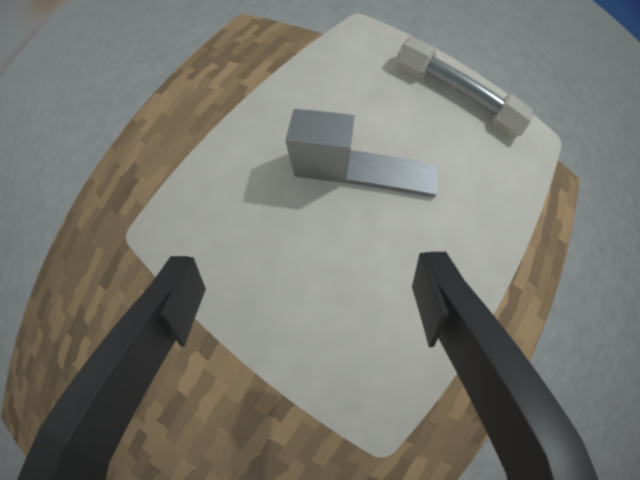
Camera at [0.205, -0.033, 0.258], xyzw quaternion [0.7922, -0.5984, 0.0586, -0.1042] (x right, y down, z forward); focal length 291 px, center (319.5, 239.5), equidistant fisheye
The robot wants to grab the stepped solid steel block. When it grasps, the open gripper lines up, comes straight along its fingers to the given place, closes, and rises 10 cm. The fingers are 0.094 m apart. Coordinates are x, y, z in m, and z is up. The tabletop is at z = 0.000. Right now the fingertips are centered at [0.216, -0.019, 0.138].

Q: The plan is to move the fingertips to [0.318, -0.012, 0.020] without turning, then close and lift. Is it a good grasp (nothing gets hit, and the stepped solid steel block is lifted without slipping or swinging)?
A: No.
